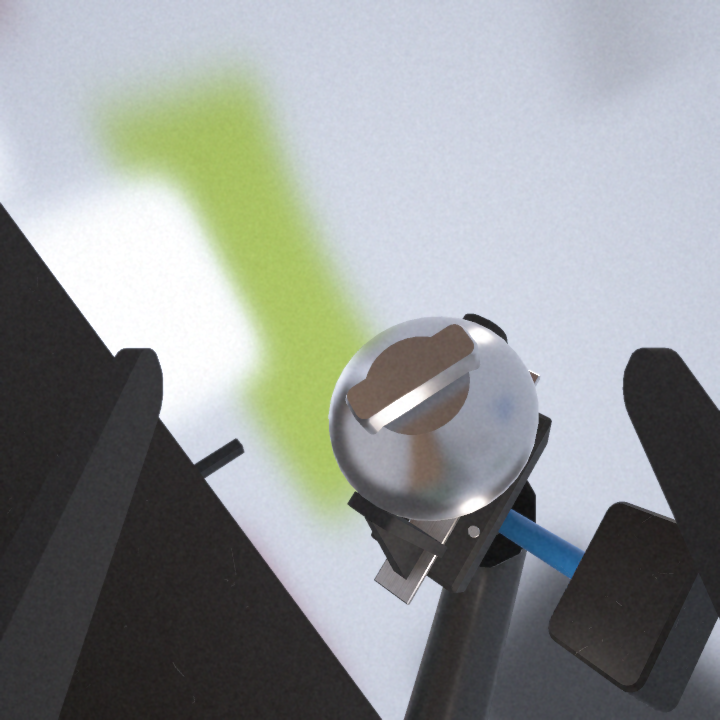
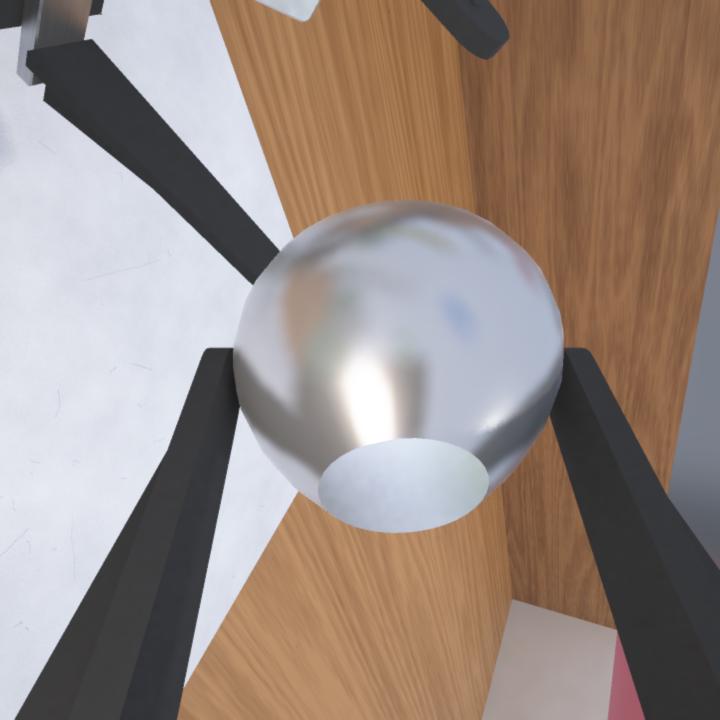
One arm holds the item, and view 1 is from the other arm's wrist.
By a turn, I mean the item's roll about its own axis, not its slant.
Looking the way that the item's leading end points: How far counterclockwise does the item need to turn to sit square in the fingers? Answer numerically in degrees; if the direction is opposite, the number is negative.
-27
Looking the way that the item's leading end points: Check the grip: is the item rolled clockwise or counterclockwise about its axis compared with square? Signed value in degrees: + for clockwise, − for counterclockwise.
-27
